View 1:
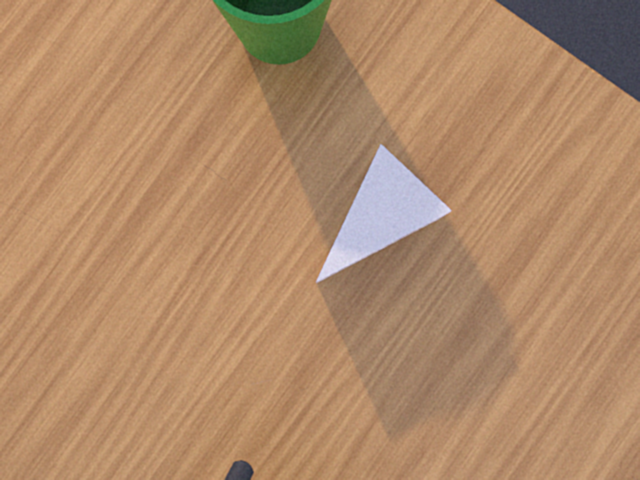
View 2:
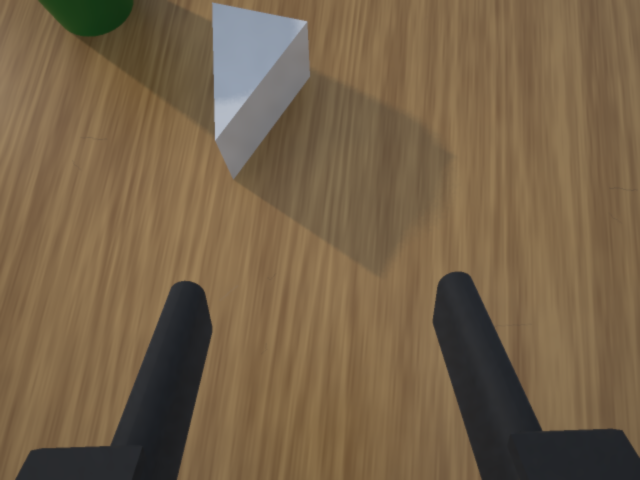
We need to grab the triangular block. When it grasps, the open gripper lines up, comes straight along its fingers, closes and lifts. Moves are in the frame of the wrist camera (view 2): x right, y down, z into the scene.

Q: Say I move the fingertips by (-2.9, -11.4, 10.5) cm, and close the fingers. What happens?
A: It's held firmly, and lifts cleanly.
